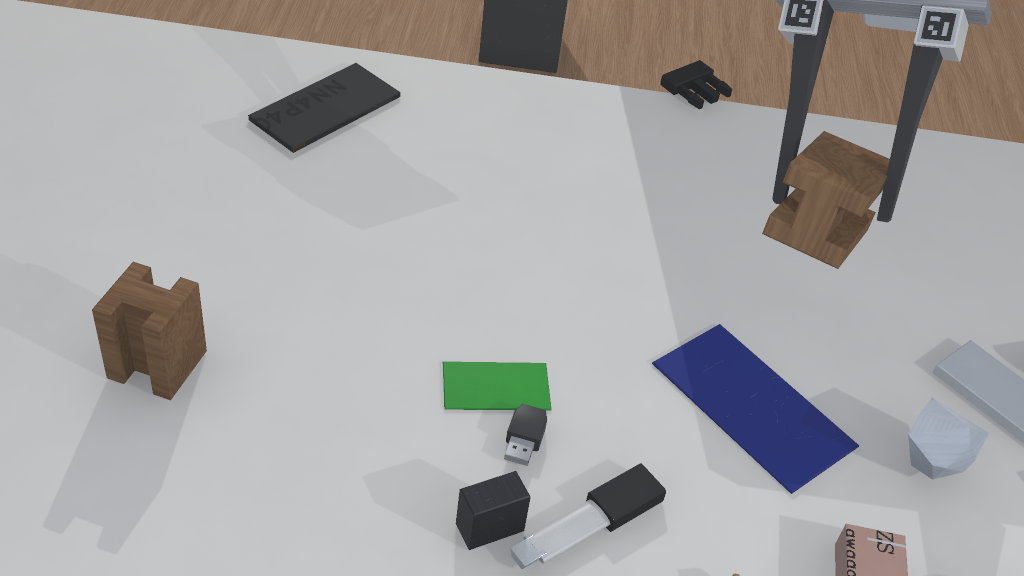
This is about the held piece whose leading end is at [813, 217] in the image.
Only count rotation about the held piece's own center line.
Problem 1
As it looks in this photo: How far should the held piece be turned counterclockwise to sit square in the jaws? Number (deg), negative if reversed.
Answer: 16
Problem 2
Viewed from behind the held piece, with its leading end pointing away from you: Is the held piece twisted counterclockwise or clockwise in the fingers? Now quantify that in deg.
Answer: Counterclockwise, 16°
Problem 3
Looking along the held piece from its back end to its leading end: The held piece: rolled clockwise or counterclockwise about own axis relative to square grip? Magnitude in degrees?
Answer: Counterclockwise, 16°
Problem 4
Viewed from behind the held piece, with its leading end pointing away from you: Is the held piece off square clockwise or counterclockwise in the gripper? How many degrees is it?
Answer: Counterclockwise, 16°
